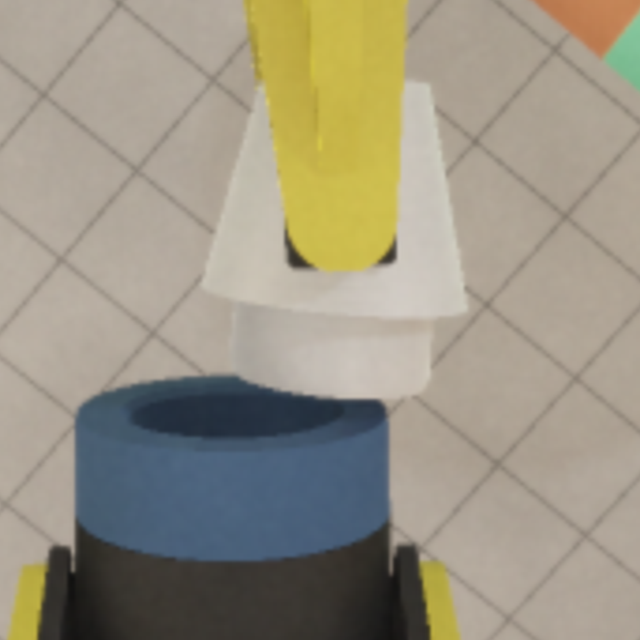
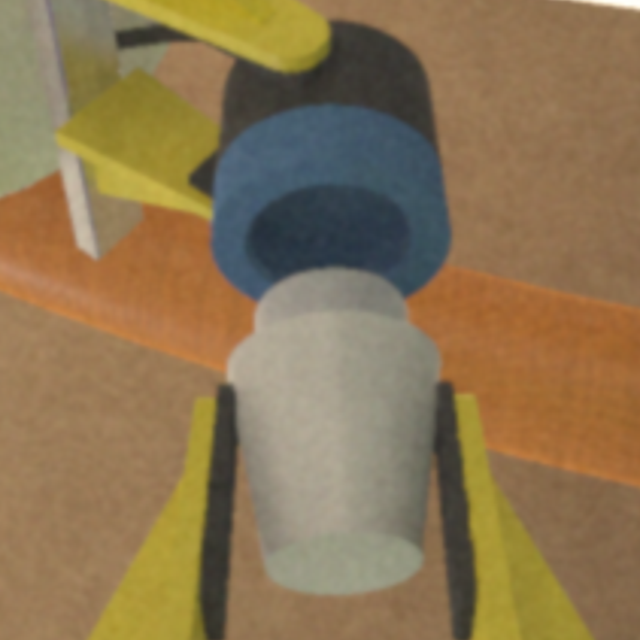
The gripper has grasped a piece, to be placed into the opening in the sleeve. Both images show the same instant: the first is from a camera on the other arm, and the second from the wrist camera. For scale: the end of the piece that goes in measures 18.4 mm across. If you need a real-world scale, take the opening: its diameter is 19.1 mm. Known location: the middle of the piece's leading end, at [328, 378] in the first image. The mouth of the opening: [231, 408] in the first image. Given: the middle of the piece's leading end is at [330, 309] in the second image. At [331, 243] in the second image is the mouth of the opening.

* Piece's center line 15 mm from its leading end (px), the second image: [337, 437]
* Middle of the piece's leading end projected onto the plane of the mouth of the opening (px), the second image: [330, 290]
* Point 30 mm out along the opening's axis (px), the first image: [229, 79]
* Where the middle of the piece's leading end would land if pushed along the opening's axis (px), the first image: [328, 408]
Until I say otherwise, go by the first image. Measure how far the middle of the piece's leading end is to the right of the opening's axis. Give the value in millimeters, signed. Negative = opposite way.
8.9
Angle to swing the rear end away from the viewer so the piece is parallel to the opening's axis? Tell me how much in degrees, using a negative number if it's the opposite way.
-2
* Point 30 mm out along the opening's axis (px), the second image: [338, 507]
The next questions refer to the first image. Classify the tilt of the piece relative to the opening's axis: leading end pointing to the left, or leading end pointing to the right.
Left
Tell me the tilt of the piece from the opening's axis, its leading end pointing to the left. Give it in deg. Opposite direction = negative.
5
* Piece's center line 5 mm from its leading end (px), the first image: [331, 322]
